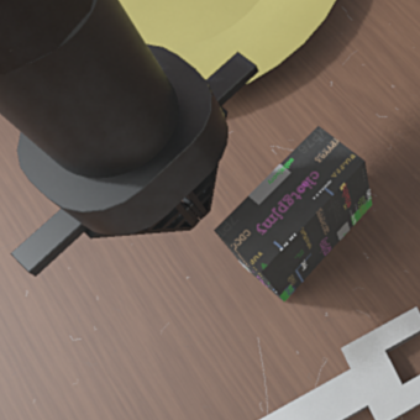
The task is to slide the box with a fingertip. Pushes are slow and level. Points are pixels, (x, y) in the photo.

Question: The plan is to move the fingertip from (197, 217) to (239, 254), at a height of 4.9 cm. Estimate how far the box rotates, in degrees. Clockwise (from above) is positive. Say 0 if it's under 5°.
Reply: -20
